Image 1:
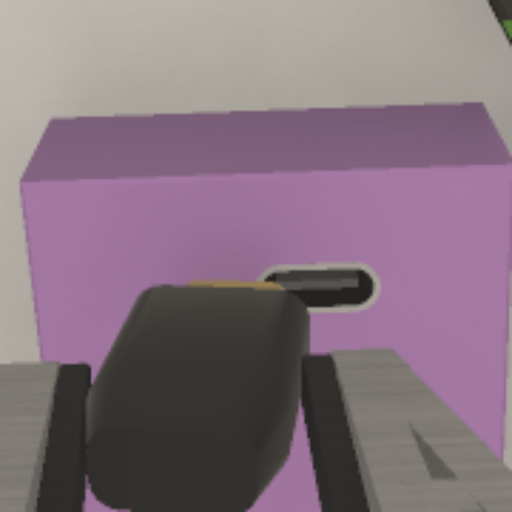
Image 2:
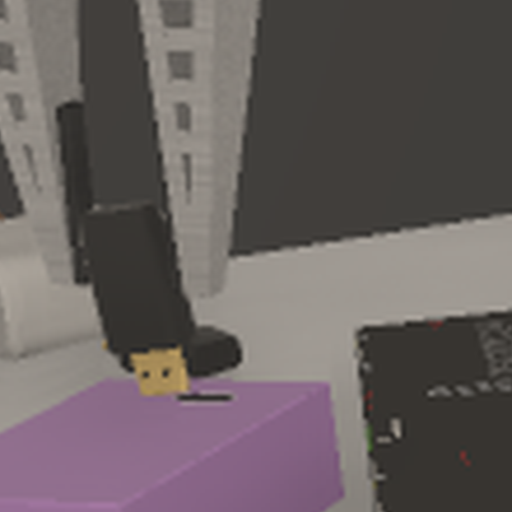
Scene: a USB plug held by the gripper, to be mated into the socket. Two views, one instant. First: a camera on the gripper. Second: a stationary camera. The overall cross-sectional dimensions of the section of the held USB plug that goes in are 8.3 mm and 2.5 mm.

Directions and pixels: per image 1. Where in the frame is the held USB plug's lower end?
[235, 293]
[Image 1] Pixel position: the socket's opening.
[317, 288]
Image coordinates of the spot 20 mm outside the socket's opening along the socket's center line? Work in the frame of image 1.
[328, 404]
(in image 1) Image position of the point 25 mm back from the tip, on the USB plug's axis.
[180, 447]
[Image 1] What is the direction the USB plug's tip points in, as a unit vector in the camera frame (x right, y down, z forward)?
[0.11, -0.42, 0.90]
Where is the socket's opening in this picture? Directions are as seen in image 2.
[205, 397]
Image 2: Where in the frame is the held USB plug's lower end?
[166, 392]
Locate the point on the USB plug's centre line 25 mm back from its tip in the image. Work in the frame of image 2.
[123, 228]
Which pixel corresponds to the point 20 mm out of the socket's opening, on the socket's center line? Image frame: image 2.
[185, 265]
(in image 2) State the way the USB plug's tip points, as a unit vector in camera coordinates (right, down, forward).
[0.19, 0.93, 0.31]
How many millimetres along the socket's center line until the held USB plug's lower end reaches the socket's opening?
0.6 mm
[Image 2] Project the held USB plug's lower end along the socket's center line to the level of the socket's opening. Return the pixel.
[166, 396]
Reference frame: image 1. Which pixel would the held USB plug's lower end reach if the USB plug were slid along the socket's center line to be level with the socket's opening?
[235, 290]
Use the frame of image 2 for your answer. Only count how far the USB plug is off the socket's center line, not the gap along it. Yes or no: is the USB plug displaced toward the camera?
No
